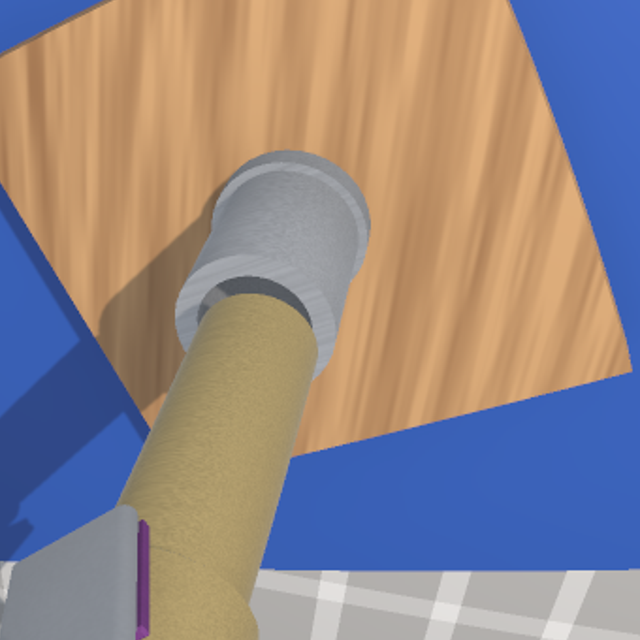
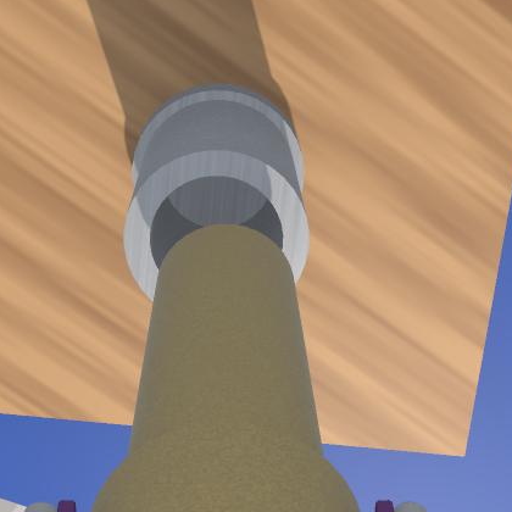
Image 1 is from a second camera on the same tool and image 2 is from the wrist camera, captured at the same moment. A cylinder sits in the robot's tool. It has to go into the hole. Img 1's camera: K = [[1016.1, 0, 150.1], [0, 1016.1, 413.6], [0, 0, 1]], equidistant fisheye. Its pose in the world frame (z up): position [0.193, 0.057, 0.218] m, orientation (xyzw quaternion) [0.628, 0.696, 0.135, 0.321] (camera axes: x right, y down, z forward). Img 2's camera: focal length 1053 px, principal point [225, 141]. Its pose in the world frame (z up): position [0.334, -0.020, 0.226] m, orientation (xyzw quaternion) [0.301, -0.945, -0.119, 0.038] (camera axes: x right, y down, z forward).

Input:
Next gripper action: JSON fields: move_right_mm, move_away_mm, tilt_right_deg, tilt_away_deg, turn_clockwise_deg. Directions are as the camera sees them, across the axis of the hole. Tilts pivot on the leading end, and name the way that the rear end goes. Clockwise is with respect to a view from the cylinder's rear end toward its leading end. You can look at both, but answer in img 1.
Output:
{"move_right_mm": -1.7, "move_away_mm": 4.2, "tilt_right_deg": 0, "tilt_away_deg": 0, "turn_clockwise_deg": 0}
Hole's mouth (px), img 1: [254, 327]
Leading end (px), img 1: [256, 347]
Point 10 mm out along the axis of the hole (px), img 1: [243, 356]
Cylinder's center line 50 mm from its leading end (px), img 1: [188, 534]
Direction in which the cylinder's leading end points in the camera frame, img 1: [0.28, -0.59, 0.76]
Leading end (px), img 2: [225, 289]
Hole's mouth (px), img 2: [216, 239]
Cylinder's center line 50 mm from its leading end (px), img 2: [225, 455]
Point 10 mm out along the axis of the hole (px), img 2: [216, 260]
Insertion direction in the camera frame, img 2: [0.00, -0.25, 0.97]
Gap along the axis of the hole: 11.9 mm
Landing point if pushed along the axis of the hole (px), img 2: [225, 263]
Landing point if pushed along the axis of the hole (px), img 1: [268, 313]
